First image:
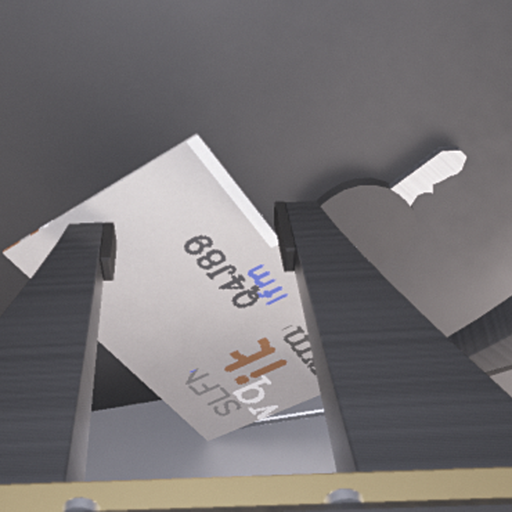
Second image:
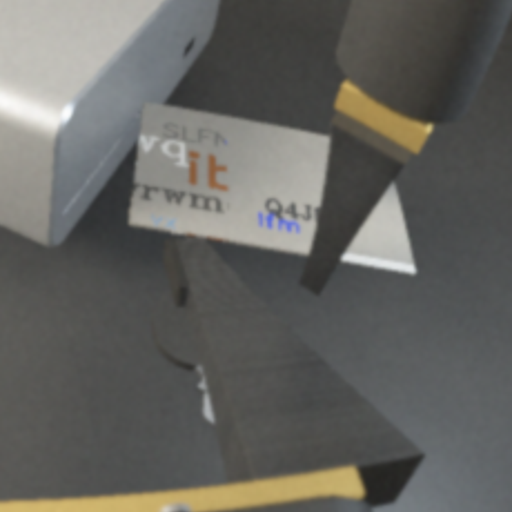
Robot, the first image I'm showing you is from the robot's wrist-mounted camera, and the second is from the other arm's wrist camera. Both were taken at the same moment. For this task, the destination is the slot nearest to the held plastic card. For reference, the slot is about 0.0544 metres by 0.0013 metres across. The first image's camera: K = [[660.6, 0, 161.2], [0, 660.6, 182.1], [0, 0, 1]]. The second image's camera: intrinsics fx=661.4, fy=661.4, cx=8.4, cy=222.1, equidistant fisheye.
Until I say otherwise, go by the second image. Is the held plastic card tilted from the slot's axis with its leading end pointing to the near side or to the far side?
Near side

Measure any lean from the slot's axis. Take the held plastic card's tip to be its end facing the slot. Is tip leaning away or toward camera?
toward

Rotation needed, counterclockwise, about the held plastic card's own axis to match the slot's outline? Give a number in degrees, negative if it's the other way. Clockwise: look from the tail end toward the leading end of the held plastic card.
-1

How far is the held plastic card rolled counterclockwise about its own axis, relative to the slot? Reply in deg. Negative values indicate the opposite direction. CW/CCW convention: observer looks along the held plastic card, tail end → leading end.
1

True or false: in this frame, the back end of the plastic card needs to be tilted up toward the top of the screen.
False

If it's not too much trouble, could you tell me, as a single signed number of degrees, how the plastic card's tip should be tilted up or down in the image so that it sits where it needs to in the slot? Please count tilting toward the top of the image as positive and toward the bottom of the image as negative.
+12°

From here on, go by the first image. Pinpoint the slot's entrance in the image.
(301, 415)

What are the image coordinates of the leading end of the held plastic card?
(290, 406)

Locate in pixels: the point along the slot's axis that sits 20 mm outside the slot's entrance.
(288, 371)

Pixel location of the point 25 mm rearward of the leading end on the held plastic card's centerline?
(242, 354)

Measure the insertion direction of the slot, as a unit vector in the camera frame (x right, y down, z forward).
[0.28, 0.79, 0.54]

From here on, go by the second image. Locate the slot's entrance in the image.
(106, 156)

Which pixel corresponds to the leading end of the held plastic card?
(137, 157)

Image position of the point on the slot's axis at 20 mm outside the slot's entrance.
(166, 181)

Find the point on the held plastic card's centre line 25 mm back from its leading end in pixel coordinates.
(218, 171)

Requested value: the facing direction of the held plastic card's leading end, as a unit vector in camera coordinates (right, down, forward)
[-0.98, -0.17, 0.13]

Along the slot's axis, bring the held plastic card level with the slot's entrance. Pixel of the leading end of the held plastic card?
(109, 146)

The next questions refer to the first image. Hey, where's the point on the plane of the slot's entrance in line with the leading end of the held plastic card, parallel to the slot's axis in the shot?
(296, 425)

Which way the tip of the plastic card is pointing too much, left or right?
It points too much to the right.

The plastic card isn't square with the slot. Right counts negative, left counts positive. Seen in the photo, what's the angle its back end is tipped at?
19°
